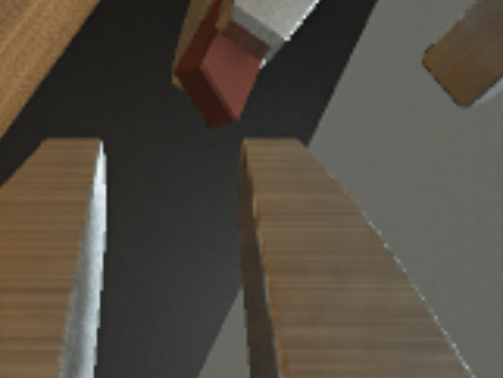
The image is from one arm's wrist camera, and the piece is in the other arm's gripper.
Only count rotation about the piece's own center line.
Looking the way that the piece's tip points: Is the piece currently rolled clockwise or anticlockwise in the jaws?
Anticlockwise
